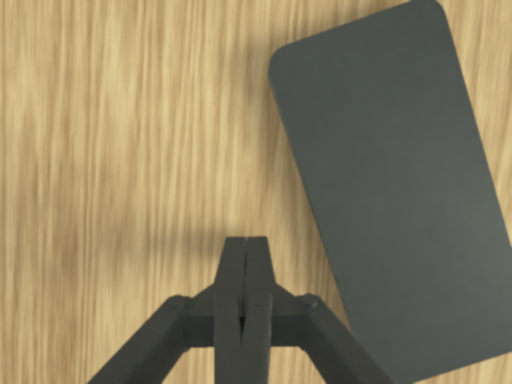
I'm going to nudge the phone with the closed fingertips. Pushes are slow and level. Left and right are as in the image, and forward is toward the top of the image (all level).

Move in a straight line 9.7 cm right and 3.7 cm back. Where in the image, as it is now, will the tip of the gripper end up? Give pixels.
(468, 332)

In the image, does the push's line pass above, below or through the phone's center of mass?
Below it

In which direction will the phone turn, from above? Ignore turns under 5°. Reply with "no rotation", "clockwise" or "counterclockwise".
counterclockwise
